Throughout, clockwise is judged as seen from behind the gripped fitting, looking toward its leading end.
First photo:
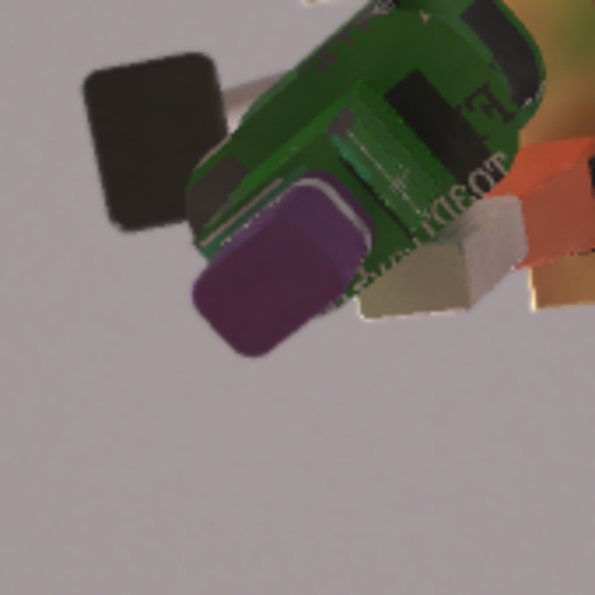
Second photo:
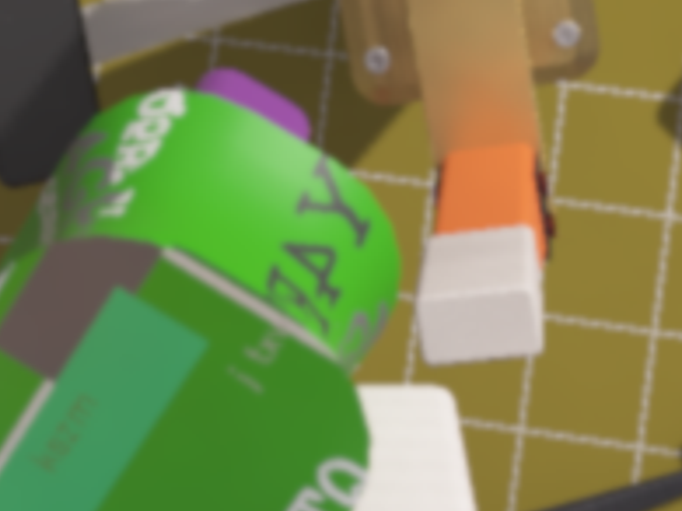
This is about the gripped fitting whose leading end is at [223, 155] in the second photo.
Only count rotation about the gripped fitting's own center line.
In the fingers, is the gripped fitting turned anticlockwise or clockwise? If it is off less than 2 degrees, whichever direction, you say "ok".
Clockwise
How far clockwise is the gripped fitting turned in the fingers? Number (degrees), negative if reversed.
29.6
